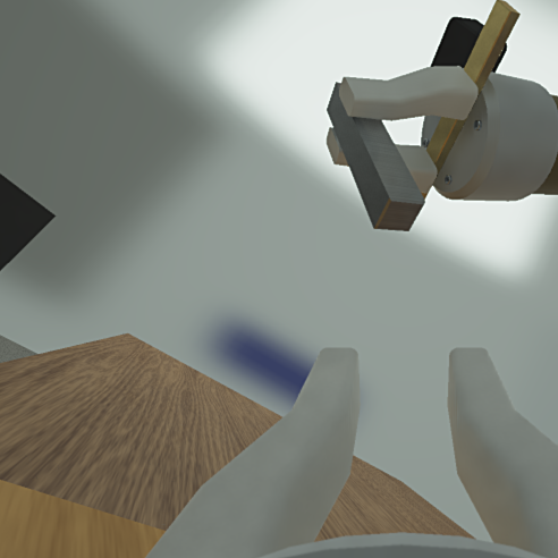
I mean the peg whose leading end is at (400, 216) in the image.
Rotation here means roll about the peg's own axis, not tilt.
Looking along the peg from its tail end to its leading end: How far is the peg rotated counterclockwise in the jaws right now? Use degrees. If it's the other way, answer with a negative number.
5

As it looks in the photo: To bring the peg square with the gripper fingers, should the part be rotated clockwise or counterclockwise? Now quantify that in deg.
Counterclockwise, 5 deg
